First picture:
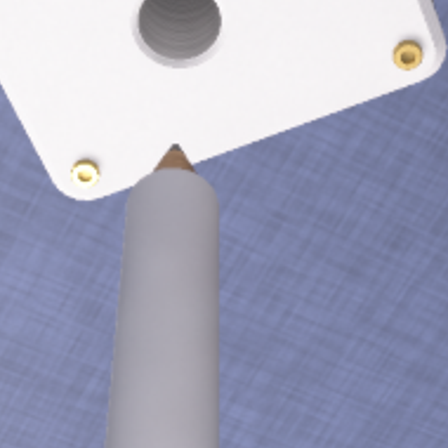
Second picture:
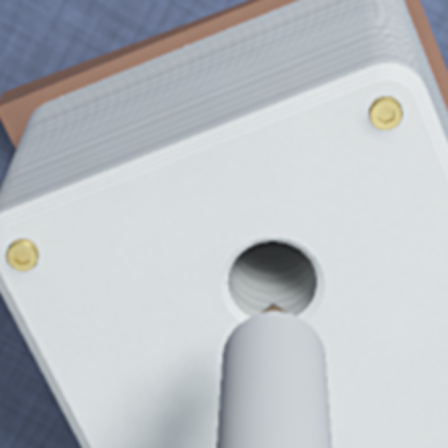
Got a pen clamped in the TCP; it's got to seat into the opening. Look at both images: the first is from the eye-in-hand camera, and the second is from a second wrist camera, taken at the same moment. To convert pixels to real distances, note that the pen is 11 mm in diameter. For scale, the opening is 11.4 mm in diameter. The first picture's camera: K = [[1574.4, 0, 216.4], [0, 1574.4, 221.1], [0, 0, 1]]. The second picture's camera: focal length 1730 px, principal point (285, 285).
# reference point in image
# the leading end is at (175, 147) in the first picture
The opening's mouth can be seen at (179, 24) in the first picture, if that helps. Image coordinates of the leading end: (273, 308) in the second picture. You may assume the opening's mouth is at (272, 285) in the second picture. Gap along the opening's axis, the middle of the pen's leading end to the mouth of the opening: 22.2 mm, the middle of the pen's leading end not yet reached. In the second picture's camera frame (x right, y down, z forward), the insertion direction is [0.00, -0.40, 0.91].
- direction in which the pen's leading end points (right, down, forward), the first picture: [0.00, -0.54, 0.84]

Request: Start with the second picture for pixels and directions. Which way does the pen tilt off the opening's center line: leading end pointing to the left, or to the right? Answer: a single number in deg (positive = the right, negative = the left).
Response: 0
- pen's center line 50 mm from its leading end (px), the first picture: (164, 401)
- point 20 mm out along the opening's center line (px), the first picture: (176, 89)
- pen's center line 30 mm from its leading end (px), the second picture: (274, 426)
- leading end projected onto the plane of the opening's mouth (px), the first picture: (178, 71)
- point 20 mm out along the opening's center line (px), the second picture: (272, 355)
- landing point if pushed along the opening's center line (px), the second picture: (274, 233)

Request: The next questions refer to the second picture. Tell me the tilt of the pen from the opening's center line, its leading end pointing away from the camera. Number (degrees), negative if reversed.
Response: +2

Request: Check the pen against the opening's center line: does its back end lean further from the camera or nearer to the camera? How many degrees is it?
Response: nearer, 2 degrees

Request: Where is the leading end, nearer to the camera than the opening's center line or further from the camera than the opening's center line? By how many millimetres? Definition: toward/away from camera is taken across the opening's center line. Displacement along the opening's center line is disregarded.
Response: nearer, 7.0 mm

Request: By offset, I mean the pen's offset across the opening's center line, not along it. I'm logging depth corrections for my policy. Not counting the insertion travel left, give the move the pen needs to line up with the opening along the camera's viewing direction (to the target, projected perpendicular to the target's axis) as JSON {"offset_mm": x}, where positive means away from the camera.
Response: {"offset_mm": 7.0}

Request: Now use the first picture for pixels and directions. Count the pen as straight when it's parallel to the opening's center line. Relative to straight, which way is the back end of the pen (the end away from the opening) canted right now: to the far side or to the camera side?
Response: Far side

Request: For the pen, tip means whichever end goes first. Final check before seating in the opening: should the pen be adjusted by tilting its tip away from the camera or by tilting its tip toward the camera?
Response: It should be adjusted by tilting its tip 2° away from the camera.
